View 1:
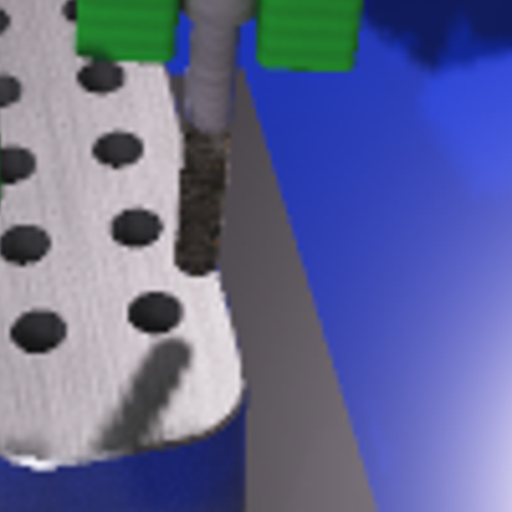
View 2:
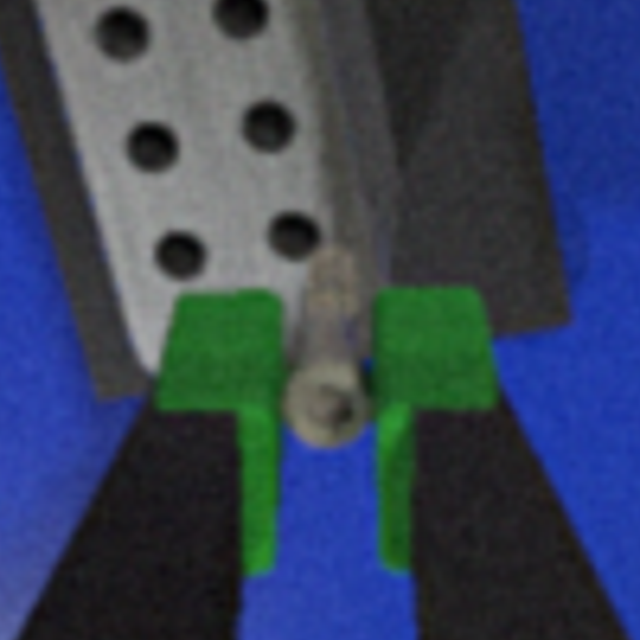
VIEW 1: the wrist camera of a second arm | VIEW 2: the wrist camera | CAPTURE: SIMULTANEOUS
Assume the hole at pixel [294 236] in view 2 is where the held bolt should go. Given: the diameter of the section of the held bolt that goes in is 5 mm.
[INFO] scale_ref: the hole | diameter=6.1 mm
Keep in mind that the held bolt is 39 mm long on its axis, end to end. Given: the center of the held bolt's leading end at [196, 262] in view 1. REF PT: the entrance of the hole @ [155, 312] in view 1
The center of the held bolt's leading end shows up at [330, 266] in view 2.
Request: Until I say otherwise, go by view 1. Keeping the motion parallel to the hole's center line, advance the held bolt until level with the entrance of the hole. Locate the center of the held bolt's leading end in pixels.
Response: [196, 311]
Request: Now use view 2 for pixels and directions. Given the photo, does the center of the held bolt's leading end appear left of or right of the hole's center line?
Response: Right
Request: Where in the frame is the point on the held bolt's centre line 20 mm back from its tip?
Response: [329, 331]
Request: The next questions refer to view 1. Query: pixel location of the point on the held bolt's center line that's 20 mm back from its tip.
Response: [208, 115]
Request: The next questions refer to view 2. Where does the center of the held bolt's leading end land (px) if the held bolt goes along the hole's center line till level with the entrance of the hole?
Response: [335, 236]
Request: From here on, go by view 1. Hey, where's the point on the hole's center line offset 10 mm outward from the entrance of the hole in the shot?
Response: [153, 251]
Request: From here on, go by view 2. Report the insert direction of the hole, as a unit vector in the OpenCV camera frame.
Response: [0.04, -0.40, 0.92]
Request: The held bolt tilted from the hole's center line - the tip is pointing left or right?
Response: Left
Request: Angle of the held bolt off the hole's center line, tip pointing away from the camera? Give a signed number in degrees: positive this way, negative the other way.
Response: 6.3
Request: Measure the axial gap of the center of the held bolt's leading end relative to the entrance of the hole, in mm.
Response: 8.1
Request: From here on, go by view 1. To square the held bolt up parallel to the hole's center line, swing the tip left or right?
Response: Right
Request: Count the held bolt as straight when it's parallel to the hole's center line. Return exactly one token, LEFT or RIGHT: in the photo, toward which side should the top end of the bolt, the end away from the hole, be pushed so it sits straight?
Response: LEFT
